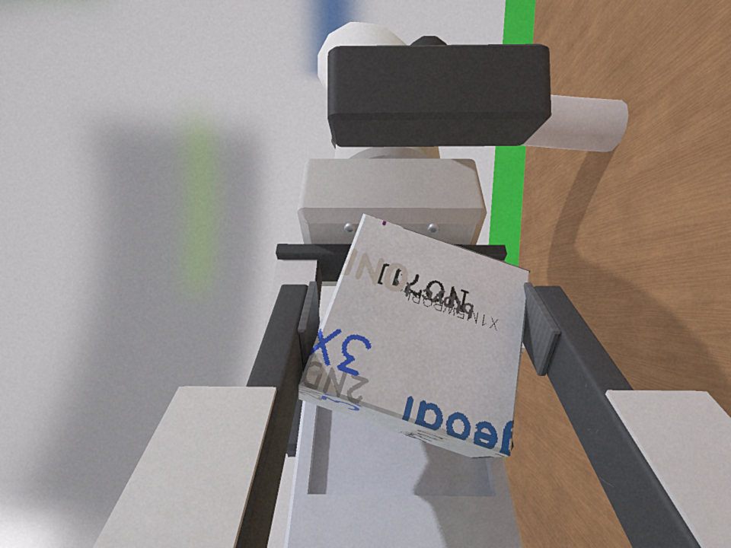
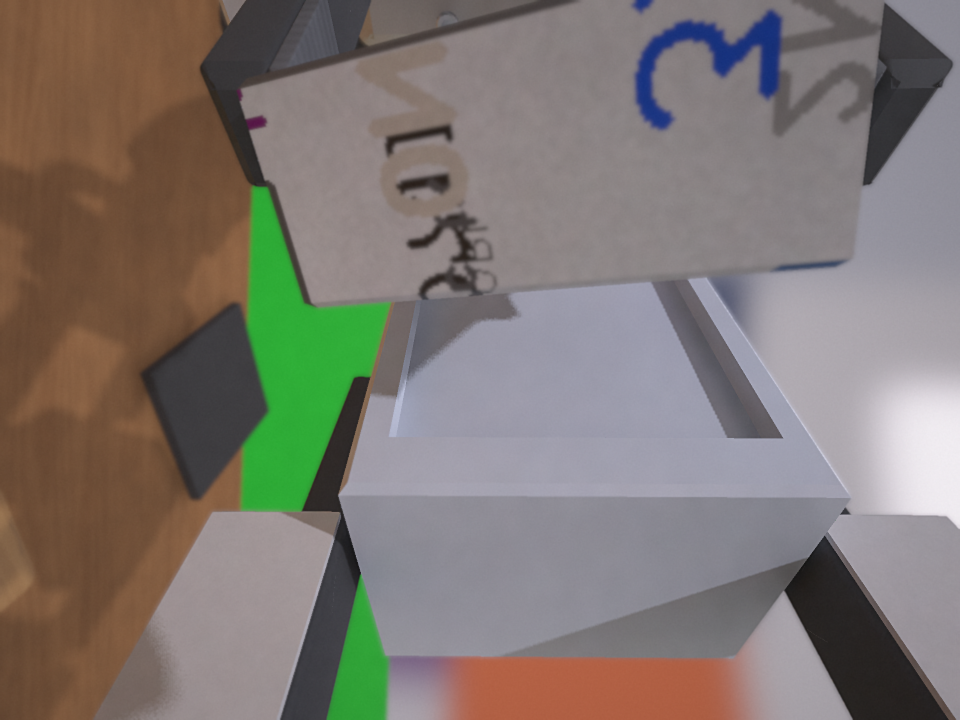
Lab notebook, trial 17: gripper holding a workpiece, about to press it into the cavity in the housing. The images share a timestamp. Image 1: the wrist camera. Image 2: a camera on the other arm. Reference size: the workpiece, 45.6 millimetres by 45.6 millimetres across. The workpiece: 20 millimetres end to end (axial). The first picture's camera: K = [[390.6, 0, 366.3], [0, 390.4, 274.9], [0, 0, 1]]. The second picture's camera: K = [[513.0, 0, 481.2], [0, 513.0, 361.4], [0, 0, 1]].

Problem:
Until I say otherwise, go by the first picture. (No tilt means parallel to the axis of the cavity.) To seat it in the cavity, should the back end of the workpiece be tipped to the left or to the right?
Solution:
left
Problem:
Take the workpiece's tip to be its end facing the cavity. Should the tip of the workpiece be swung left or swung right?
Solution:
It should be swung right.
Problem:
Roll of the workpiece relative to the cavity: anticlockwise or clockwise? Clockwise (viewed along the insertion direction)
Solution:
clockwise
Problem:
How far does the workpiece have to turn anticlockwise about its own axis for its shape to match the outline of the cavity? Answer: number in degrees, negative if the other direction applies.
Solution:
15
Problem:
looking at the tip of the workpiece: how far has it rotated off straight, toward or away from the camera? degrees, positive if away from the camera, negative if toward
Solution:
+14°
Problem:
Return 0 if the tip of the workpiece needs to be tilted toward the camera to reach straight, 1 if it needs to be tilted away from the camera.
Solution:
0
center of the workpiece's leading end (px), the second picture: (569, 236)
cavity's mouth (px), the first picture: (397, 404)
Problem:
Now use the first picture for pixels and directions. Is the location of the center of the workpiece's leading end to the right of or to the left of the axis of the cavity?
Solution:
right
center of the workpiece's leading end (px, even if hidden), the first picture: (407, 344)
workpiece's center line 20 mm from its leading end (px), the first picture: (428, 320)
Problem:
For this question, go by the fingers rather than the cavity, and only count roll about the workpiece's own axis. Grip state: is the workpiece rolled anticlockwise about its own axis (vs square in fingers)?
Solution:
no
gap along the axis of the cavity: 19.1 mm
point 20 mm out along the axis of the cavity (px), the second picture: (577, 202)
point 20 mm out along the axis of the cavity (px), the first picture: (401, 371)
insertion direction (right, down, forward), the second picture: [0.00, 0.78, 0.63]
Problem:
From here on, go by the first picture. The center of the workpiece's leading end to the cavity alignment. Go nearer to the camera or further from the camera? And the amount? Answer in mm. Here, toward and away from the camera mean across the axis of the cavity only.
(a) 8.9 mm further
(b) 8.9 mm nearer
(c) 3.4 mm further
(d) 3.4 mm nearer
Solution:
b
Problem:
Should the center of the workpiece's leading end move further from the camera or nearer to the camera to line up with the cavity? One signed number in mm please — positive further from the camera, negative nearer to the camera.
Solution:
-8.9
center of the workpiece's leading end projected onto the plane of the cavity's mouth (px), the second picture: (555, 358)
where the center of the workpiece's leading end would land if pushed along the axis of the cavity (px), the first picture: (403, 377)
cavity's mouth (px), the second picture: (562, 324)
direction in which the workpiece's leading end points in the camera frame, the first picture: [-0.15, 0.44, 0.89]
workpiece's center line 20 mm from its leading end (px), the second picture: (550, 49)
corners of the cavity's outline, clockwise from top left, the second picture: (425, 254), (672, 254), (783, 438), (388, 436)
